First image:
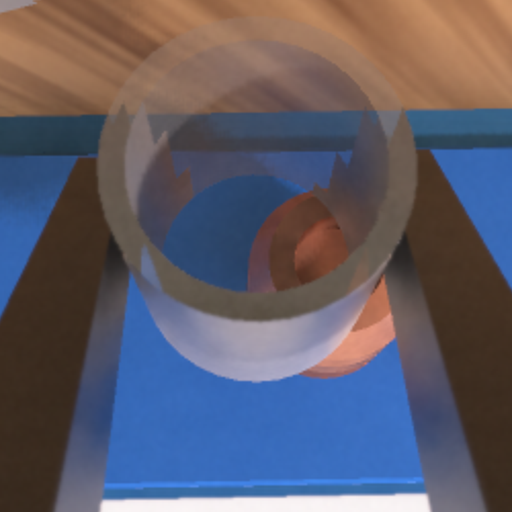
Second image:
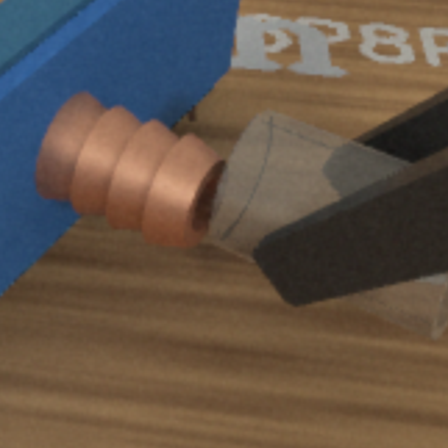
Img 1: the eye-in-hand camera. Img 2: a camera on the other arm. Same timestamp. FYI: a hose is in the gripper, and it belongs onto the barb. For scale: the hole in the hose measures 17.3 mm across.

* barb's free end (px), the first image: [339, 260]
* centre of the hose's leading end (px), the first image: [254, 264]
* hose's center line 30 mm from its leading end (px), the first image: [256, 165]
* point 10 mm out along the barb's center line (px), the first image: [350, 236]
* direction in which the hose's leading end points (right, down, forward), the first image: [0.01, 0.37, 0.93]
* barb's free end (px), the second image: [206, 203]
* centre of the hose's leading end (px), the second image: [241, 177]
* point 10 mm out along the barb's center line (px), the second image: [274, 232]
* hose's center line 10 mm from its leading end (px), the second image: [309, 204]
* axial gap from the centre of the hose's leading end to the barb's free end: 1.4 mm
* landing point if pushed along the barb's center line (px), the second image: [232, 173]
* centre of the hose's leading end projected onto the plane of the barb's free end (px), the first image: [254, 267]
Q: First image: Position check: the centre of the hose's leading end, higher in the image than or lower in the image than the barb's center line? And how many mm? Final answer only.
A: lower, 0.7 mm
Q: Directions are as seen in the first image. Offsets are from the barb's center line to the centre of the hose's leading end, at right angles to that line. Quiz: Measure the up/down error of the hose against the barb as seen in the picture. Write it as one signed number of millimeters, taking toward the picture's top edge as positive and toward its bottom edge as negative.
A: -0.7 mm
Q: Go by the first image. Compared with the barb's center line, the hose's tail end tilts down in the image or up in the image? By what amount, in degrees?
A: up, 1°
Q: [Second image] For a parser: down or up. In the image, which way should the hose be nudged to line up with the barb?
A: down
